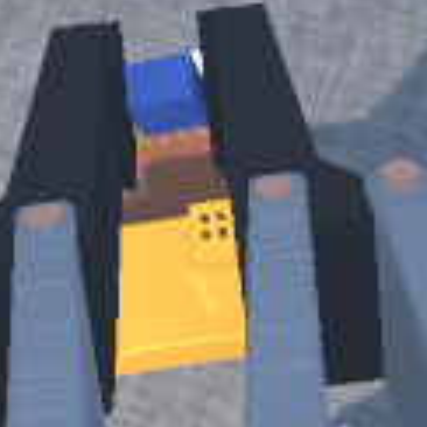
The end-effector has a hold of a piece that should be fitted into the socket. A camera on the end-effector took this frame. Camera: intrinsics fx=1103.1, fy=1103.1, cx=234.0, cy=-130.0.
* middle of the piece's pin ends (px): (186, 127)
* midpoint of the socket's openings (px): (222, 223)
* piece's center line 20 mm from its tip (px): (159, 82)
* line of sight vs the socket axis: 18°
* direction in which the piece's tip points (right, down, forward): [0.18, 0.56, 0.81]
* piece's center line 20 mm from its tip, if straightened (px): (170, 81)
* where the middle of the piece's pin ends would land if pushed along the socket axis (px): (212, 205)
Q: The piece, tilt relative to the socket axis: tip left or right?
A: right
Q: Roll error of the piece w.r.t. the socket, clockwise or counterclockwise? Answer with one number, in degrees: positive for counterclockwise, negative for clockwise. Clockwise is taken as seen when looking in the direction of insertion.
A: 0
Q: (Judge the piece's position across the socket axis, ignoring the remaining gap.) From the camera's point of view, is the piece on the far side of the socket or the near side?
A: The far side
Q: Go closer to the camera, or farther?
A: Closer.
